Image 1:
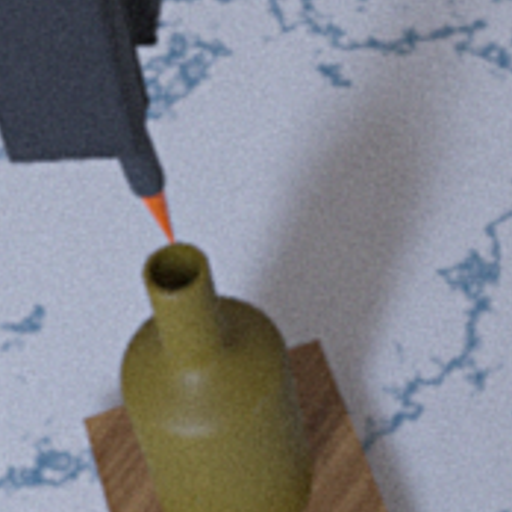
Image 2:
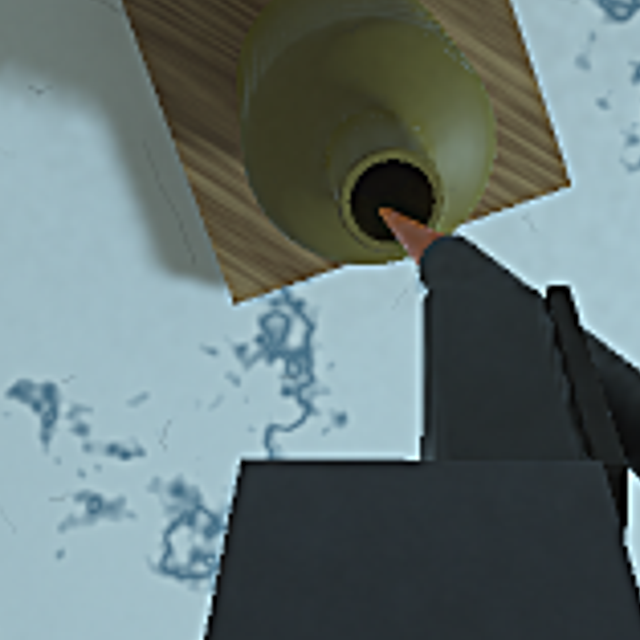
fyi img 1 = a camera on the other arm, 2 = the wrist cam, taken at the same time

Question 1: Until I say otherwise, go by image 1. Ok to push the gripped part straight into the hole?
Not yet. Tilt the gripped part's back end 3 deg right and 11 deg away from the camera, pivoting on its tip. Then push it straight in.
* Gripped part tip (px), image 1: (172,240)
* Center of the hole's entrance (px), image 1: (175,268)
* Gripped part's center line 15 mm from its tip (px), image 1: (157,204)
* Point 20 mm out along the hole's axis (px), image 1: (156,202)
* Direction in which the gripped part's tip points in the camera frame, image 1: [0.08, 0.47, 0.88]
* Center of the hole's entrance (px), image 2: (392,201)
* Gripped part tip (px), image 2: (383,211)
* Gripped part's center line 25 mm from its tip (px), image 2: (453,269)
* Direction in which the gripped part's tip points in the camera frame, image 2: [-0.27, -0.16, 0.95]
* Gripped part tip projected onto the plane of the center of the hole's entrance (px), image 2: (379,198)
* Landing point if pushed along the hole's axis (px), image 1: (178,261)
